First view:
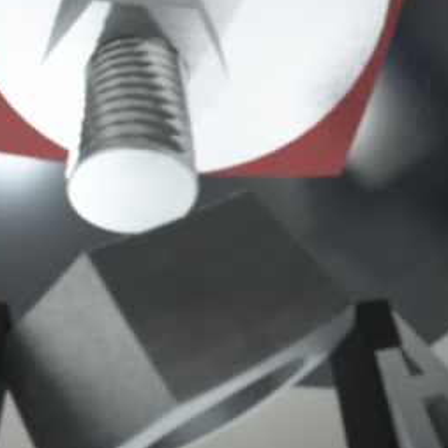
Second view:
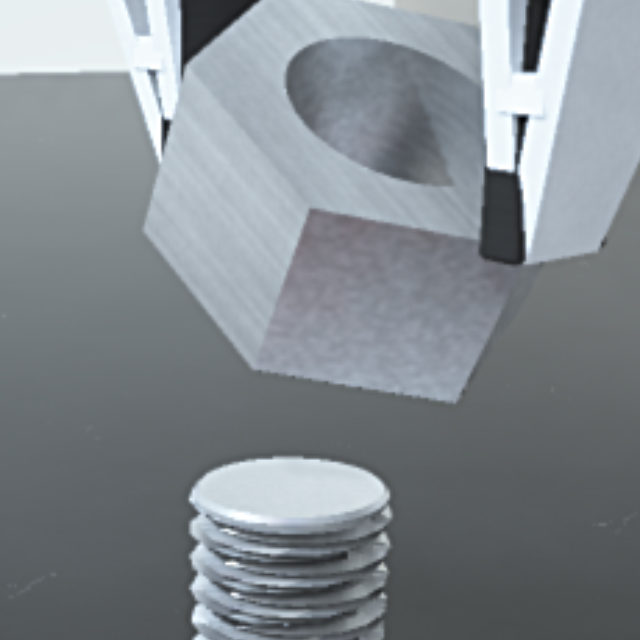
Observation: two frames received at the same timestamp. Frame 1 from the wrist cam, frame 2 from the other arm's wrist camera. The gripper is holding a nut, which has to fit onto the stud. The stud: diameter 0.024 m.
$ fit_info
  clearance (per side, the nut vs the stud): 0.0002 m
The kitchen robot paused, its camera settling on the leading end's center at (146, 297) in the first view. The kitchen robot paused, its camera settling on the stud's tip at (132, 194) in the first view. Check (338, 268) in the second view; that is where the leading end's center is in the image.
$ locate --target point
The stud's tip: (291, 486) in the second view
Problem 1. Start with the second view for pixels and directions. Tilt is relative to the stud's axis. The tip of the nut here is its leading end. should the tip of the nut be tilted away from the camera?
no
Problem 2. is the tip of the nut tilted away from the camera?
yes
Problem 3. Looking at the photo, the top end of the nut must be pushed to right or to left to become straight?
left
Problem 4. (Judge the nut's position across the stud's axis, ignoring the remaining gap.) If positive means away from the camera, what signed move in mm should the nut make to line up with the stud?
-1 mm
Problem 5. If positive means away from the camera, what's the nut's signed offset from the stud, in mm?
+1 mm
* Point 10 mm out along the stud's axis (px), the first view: (130, 236)
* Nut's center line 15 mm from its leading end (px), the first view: (202, 381)
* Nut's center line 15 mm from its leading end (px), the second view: (382, 154)
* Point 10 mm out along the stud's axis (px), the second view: (292, 402)
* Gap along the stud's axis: 25 mm
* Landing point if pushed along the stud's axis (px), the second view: (332, 484)
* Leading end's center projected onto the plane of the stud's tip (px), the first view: (148, 177)
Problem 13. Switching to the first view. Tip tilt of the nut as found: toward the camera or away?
As found, the tip is tilted 7° toward the camera.
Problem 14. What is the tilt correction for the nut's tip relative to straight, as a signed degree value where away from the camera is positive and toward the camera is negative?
+7°
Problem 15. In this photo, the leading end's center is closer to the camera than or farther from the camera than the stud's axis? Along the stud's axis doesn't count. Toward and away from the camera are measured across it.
Closer
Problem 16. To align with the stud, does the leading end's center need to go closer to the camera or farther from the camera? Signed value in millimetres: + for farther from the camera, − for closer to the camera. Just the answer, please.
4
